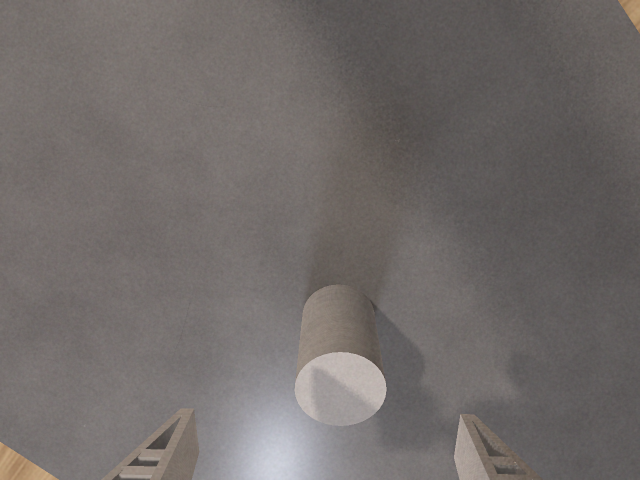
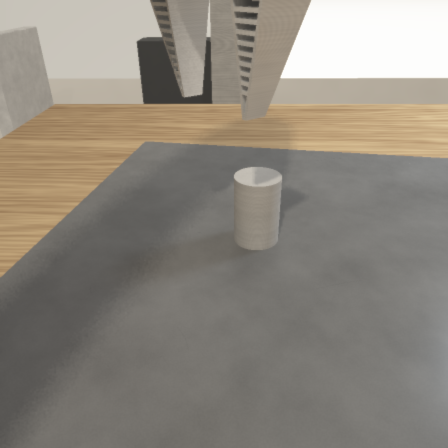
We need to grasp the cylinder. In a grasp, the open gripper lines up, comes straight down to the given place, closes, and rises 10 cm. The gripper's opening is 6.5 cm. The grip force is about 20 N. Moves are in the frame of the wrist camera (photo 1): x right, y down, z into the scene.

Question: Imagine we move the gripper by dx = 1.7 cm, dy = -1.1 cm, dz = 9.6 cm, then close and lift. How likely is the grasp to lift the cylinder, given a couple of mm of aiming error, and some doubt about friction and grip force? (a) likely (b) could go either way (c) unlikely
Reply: a

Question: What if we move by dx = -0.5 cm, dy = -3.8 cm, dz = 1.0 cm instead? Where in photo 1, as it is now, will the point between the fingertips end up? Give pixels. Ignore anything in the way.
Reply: (305, 279)

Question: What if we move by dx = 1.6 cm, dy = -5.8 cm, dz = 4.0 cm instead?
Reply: (372, 209)
